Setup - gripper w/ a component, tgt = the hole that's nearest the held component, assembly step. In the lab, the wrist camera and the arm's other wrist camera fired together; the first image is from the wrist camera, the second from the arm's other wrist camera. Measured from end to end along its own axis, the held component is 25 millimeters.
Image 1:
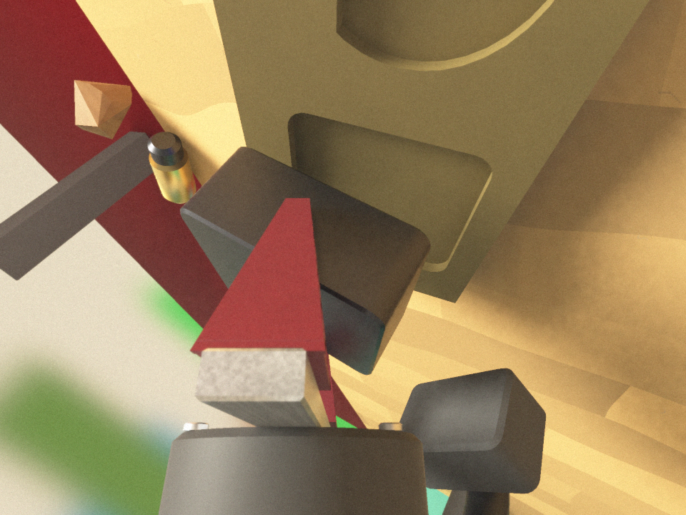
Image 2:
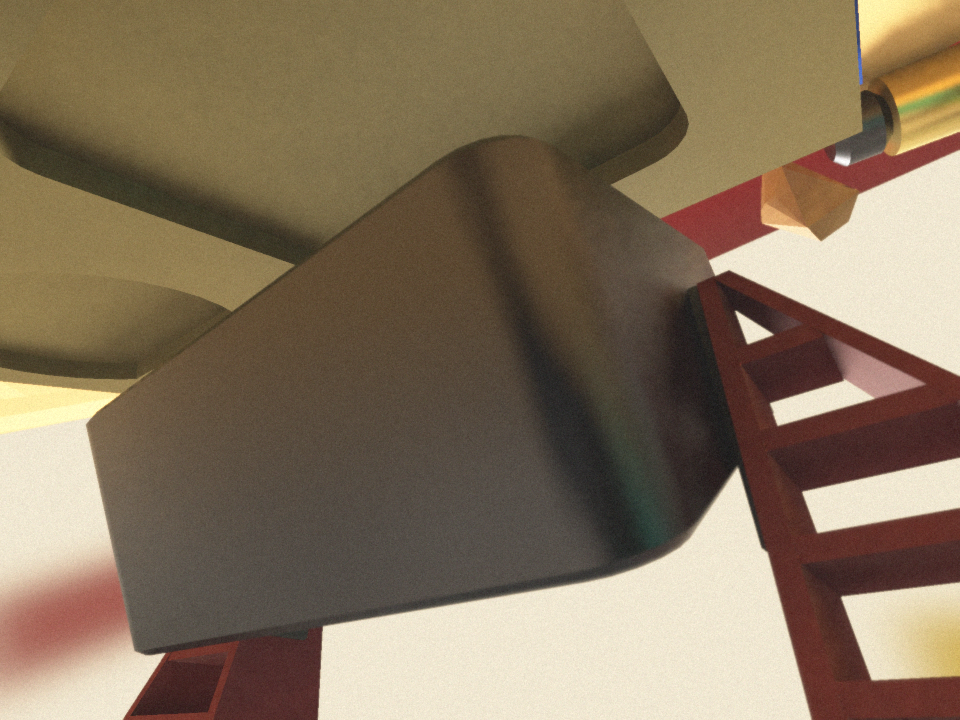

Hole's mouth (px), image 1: [376, 205]
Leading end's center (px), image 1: [331, 242]
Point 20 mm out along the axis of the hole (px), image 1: [359, 251]
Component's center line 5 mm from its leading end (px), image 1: [323, 254]
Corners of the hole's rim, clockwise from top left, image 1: [285, 107], [500, 161], [442, 275], [298, 232]
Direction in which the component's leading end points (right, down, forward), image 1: [0.51, -0.76, 0.40]
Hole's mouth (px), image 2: [377, 144]
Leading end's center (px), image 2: [432, 325]
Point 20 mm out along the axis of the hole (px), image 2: [392, 294]
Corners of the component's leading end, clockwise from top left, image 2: [79, 424], [497, 115], [701, 250], [414, 384]
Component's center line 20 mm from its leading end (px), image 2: [484, 480]
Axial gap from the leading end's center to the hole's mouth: 21.0 mm
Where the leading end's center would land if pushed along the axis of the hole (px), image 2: [415, 182]
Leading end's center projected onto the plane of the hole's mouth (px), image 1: [352, 194]
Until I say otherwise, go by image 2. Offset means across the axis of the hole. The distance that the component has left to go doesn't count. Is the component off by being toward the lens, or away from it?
Away from the lens, 8.1 mm.
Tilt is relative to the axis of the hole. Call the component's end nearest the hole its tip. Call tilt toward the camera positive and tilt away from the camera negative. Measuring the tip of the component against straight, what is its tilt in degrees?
+6.4°
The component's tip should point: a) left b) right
b
